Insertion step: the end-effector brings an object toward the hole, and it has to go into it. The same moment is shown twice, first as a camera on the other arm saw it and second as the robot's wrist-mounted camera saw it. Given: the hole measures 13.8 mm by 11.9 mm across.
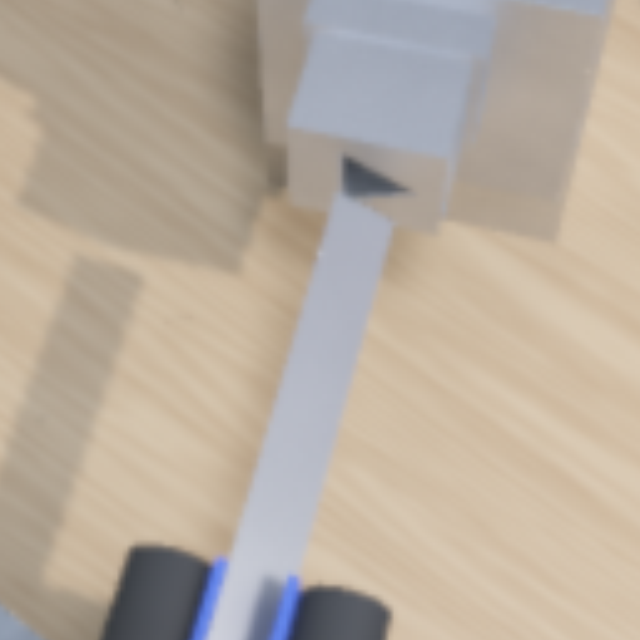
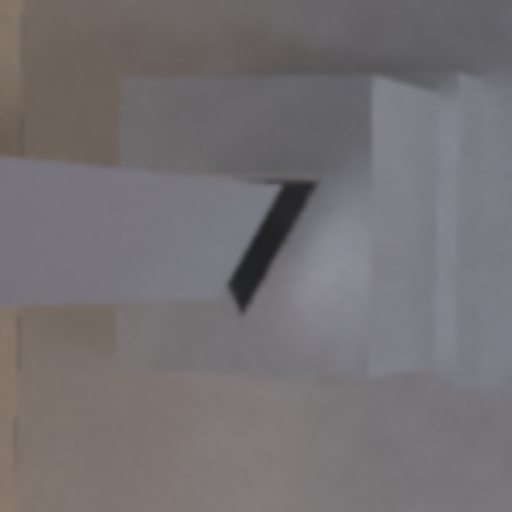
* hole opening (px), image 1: (365,182)
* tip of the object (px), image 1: (356,211)
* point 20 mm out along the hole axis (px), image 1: (335,286)
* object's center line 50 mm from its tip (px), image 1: (278,487)
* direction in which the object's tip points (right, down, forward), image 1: [0.25, -0.88, 0.40]
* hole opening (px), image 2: (242,224)
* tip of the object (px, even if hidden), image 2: (221,223)
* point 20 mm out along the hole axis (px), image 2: (142,219)
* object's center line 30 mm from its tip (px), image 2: (52,214)
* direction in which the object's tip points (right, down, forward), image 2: [0.26, 0.01, 0.97]
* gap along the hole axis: 6.2 mm
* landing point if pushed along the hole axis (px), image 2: (249,224)
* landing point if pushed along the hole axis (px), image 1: (365,180)
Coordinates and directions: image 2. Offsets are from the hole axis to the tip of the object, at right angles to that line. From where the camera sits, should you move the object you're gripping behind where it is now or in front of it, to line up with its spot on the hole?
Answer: Behind
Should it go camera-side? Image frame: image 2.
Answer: No.
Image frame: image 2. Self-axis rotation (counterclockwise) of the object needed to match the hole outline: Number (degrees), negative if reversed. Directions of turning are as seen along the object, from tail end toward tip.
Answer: 0.0
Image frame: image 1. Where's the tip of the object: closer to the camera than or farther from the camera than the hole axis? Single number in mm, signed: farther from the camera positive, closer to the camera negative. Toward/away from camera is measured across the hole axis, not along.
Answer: -0.7
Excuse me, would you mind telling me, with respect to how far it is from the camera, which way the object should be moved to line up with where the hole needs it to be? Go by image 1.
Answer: Farther from the camera
